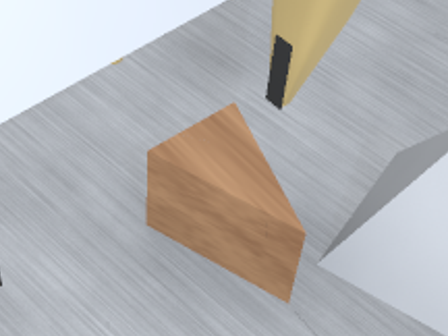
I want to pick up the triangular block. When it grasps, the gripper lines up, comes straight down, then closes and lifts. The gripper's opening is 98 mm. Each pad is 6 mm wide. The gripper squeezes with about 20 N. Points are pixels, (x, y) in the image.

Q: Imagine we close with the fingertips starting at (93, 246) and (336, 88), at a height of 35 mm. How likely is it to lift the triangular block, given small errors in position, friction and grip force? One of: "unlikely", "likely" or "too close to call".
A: too close to call
